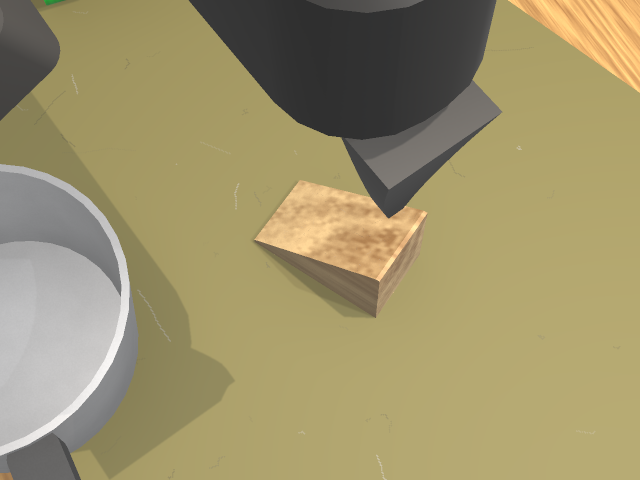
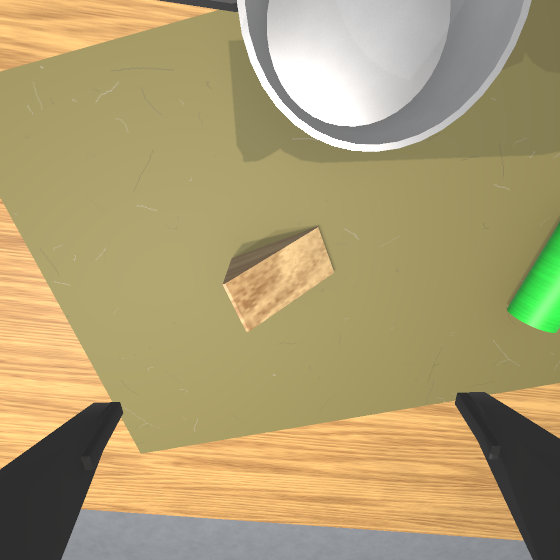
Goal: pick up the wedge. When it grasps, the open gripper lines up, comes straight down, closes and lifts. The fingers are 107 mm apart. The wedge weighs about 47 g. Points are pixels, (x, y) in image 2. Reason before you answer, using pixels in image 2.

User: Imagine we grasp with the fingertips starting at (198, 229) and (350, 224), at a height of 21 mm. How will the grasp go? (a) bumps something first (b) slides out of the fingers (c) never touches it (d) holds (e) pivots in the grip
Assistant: Way in: clear.
Between the pads: nothing. They close 13 mm to the side of it.
Answer: c
